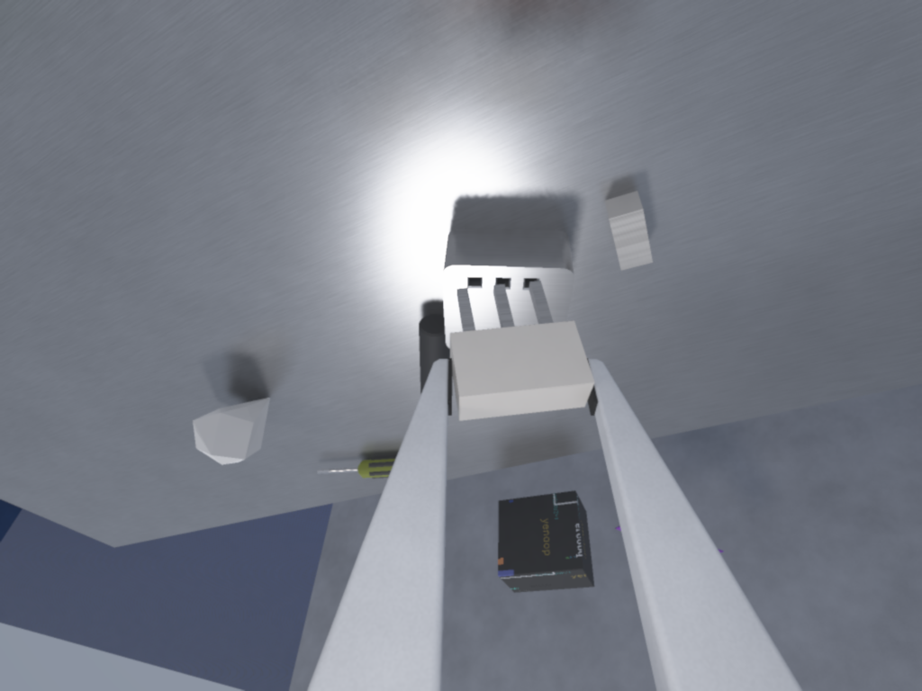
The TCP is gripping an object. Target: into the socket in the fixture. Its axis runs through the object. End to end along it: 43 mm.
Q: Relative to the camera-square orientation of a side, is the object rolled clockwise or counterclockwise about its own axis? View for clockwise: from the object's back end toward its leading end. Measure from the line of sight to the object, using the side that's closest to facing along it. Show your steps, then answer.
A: Across its leading end, its midline runs from [456, 292] to [540, 284]
Square to the camera, that would run from [457, 298] to [540, 278]
So it's rolled about 13° clockwise
Final answer: Clockwise
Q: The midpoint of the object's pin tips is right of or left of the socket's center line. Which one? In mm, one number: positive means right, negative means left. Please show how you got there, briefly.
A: Leading end at [498, 288], socket at [502, 283]
Gap along the axis ≈ 42.1 mm
Pushed straight in, it lands at [499, 214]
Its miss has a component of 3.9 px left
Scale that way ≈ 2.49 px/mm
Offset = 3.9 / 2.49 = 1.6 mm
Final answer: -1.6
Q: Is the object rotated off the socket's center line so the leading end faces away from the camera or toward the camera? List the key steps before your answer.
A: Leading end at [498, 288]
30 mm back along its center line: [516, 363]
If it were straight, that would be at [497, 357]
The difference has a component of 7.8 px away from the camera
At about 2.26 px/mm, that's 7.8 / 2.26 = 3.5 mm
Its back end leans asin(3.5 / 30) = 7° that way, so its leading end points toward the camera
Final answer: Toward
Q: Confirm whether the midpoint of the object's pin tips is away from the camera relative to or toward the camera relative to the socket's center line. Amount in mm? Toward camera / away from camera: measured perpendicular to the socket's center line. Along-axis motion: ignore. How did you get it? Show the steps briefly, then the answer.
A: Leading end at [498, 288], socket at [502, 283]
Gap along the axis ≈ 42.1 mm
Pushed straight in, it lands at [499, 214]
Its miss has a component of 68.6 px toward the camera
Scale that way ≈ 2.0 px/mm
Offset = 68.6 / 2.0 = 34.3 mm
Final answer: Toward, 34.3 mm
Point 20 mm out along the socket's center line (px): [502, 316]
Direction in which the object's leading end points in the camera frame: [-0.13, -0.80, 0.59]
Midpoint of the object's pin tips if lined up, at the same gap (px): [502, 357]
